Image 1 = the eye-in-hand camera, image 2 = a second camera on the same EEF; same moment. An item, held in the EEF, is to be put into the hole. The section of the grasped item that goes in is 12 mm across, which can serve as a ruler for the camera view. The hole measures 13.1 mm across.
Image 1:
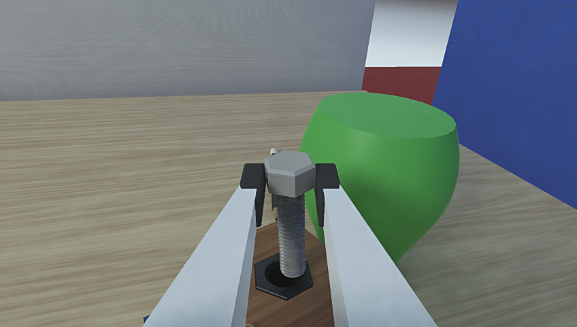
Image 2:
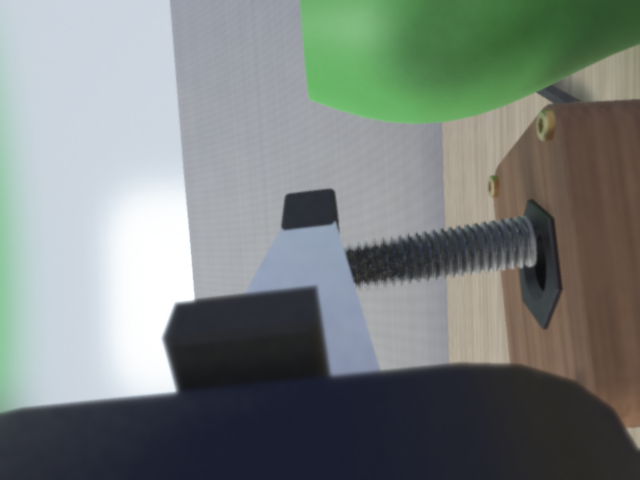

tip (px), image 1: (293, 268)
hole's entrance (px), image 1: (283, 273)
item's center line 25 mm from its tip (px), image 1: (291, 225)
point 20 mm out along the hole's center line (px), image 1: (286, 238)
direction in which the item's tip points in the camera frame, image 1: [0.03, 0.88, 0.47]
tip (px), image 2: (529, 240)
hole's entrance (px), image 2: (533, 263)
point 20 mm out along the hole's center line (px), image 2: (444, 267)
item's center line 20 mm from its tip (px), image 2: (440, 253)
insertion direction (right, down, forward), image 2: [1.00, -0.05, -0.03]
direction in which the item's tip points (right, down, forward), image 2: [0.99, -0.15, -0.05]
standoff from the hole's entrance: 1 mm
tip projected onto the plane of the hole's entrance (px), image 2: (532, 240)
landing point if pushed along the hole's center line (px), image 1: (292, 270)
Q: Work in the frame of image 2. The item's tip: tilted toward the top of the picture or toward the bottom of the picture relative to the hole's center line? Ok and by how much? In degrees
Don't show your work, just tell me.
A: 5.7 degrees up
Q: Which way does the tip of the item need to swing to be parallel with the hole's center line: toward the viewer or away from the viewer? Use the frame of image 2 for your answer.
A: away
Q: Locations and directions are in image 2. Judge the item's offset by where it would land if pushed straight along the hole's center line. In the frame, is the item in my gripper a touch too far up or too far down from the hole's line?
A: up
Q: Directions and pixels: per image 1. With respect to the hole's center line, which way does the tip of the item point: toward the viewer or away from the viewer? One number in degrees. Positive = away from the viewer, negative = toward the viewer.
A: 1.5
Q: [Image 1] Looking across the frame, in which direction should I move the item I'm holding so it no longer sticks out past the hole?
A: To the left.
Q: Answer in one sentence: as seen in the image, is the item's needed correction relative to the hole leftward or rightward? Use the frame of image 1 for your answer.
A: Its needed correction is leftward.
